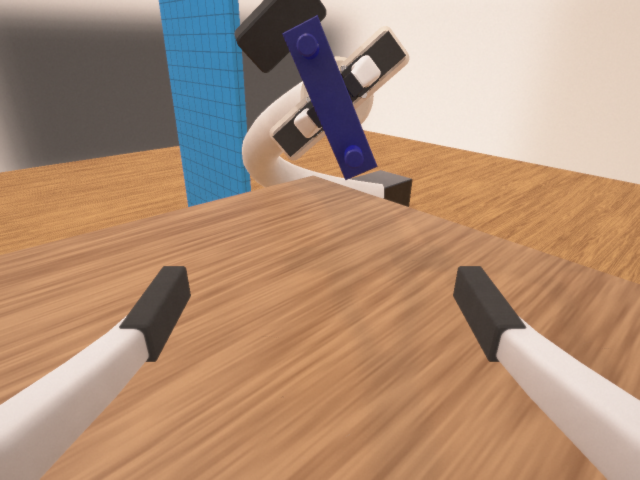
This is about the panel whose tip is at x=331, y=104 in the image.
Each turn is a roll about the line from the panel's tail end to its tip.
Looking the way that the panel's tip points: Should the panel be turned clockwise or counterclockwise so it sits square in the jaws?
Clockwise
